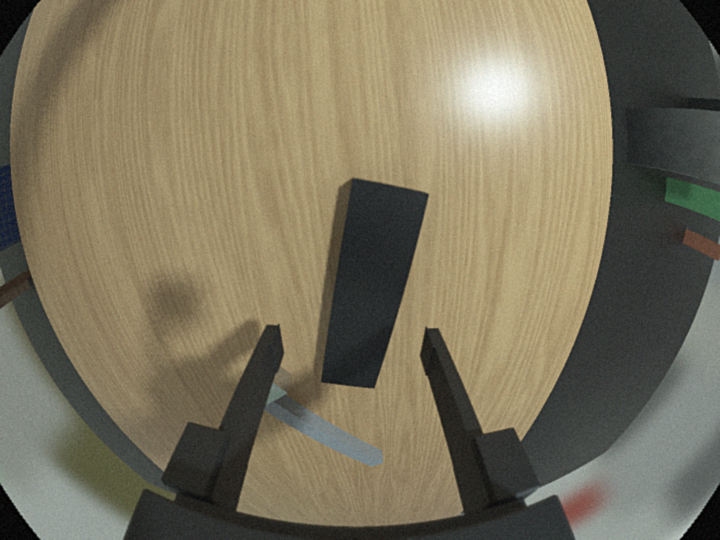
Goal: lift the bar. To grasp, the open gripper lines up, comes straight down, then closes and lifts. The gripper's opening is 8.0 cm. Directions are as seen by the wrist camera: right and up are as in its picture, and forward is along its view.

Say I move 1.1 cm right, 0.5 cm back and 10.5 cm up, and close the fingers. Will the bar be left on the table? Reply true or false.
true

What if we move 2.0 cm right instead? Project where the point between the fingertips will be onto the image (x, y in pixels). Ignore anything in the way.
(387, 341)

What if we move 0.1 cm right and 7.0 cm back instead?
(347, 403)

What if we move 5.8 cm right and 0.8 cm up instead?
(452, 325)

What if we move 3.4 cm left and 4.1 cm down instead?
(297, 403)

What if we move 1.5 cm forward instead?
(352, 335)
